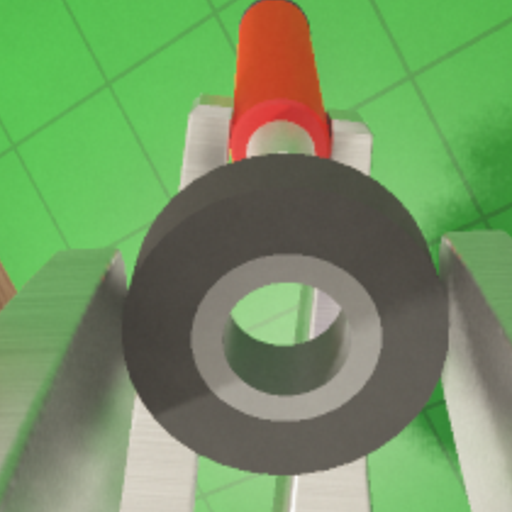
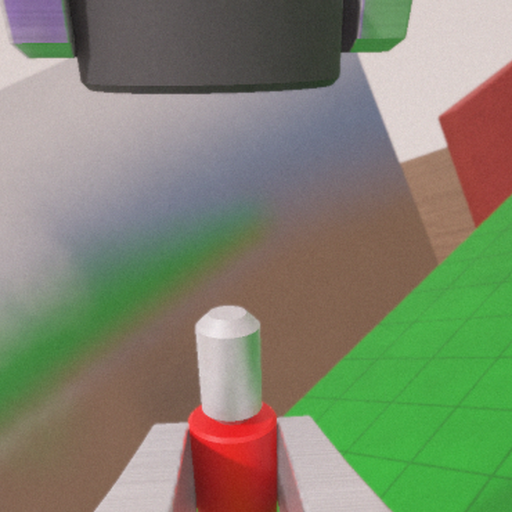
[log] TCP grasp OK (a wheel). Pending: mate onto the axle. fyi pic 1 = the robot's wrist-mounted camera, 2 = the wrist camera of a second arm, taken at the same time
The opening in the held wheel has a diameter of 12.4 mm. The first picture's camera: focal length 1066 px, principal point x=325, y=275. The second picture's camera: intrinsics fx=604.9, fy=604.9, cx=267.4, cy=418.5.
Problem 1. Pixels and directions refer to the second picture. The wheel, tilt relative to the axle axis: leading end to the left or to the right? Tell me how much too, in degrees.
0°
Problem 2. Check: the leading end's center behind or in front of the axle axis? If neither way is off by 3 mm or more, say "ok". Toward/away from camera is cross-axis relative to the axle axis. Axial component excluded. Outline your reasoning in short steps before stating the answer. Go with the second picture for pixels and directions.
The second picture: leading end at x=212, y=85, axle at x=227, y=312
The first picture: leading end at x=284, y=293, axle at x=283, y=193
Let g be the gap along the axis, d the offset away from the second picture's camera, and s the offset to the right in the second picture
s ≈ -0.4 mm
In the second picture it looks 27.8 mm out along the axis: 0.93 g + 0.37 d = 27.8
In the first picture it looks 10.4 mm out along the axis: 0.36 g - 0.92 d + 0.15 s = 10.4
Solving: g = 29.8 mm, d = 0.3 mm
Answer: ok
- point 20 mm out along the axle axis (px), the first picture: x=286, y=256
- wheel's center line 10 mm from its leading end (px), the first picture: x=287, y=339
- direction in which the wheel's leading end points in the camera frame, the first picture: [-0.05, -0.43, 0.90]
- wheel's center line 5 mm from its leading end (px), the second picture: x=209, y=38
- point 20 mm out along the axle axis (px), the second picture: x=220, y=170
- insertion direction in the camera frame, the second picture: [0.01, 0.85, 0.52]
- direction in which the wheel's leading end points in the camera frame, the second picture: [0.01, 0.85, 0.52]
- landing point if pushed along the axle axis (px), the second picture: x=224, y=312
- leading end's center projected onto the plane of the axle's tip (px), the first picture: x=280, y=191
